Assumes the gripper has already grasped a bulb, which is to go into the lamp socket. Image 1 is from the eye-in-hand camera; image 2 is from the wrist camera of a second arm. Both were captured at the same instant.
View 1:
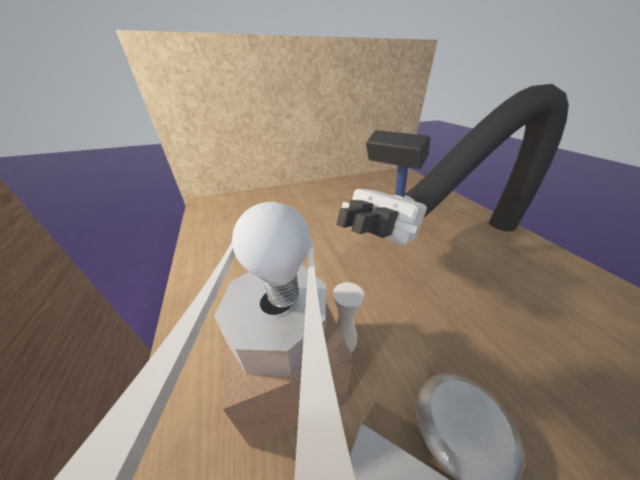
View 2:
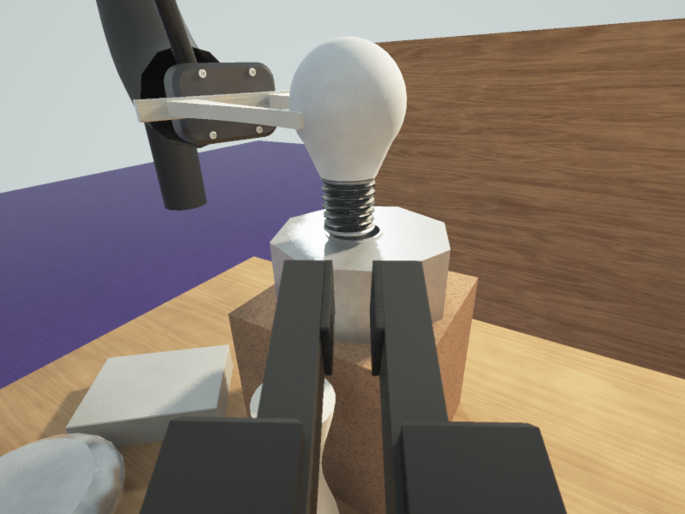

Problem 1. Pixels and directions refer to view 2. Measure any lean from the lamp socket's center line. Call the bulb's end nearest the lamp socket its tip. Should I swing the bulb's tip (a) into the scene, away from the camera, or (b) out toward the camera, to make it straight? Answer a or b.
a
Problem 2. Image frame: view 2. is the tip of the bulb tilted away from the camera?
no
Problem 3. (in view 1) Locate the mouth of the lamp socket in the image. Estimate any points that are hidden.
x=276, y=301
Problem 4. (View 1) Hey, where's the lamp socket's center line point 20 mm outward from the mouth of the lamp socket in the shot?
x=273, y=284
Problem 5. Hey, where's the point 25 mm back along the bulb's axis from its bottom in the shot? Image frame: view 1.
x=279, y=273
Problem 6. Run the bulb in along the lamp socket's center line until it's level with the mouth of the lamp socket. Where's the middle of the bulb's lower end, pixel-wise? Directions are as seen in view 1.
x=284, y=297
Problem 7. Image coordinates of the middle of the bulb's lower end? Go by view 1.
x=284, y=294
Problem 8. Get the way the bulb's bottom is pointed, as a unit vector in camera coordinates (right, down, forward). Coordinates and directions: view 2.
[0.02, 0.91, 0.40]
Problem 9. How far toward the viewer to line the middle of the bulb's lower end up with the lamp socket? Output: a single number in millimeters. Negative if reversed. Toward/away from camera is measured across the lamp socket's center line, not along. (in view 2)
-6.8
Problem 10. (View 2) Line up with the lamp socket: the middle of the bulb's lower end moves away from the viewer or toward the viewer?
away
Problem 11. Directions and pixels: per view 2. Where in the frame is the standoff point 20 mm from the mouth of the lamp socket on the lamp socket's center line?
x=353, y=191
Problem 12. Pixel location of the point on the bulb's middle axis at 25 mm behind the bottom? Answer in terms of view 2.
x=348, y=177
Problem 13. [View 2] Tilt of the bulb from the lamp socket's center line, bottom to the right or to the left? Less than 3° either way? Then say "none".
none
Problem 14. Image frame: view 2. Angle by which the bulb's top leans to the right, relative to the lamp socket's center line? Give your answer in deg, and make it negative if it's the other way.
0.6
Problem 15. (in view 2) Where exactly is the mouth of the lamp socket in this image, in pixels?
x=353, y=229
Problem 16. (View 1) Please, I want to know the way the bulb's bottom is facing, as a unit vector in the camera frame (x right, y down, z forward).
[0.04, 0.79, 0.61]
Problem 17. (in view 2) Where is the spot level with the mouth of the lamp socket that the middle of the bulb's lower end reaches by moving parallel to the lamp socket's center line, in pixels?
x=348, y=234
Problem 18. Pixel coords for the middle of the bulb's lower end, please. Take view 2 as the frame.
x=348, y=228
